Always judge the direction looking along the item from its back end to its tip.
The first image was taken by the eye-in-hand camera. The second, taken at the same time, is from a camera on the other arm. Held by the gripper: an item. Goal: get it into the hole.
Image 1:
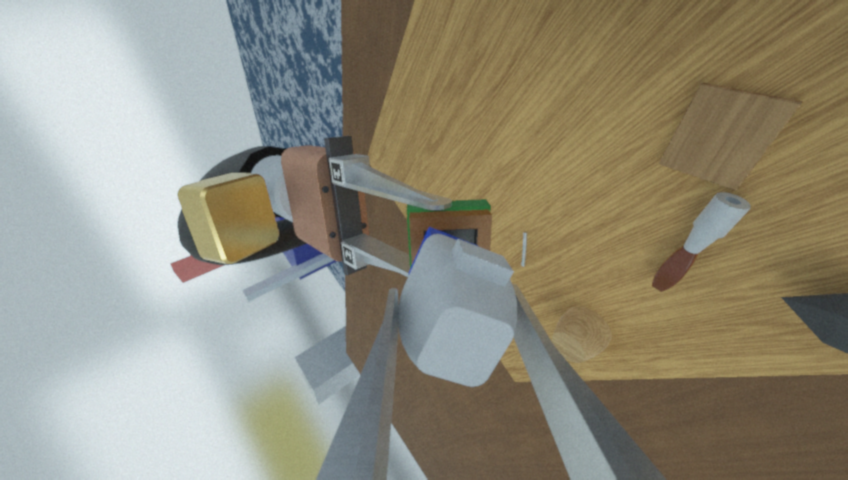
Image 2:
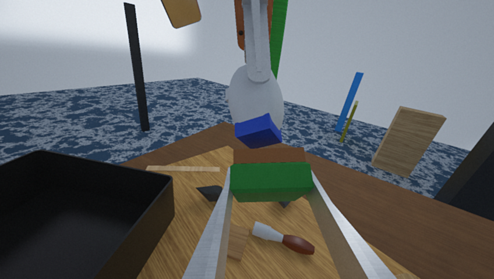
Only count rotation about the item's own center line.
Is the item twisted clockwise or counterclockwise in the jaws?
Clockwise
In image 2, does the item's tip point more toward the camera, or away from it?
Toward
